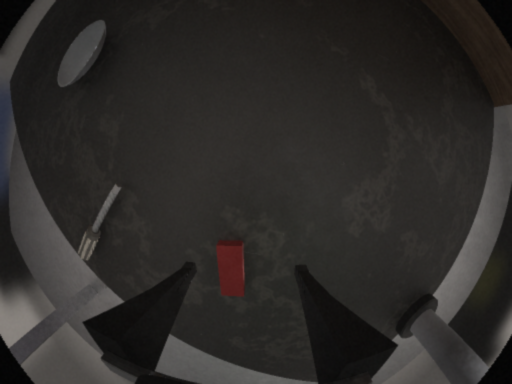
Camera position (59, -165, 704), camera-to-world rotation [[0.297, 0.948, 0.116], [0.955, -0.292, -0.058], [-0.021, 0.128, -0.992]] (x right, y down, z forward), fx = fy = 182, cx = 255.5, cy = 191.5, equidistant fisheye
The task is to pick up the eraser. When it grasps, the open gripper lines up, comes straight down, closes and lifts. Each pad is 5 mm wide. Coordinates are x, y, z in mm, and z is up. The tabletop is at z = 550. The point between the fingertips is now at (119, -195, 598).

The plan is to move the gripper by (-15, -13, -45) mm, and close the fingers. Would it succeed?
No.

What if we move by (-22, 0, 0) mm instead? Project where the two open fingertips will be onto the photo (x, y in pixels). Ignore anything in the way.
(184, 239) and (286, 241)

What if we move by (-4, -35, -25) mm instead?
(169, 255) and (245, 261)

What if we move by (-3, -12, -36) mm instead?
(196, 246) and (272, 249)

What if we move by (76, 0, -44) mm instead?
(239, 304) and (302, 303)

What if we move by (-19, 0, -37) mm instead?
(202, 226) and (281, 227)

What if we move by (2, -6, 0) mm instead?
(190, 270) and (286, 274)
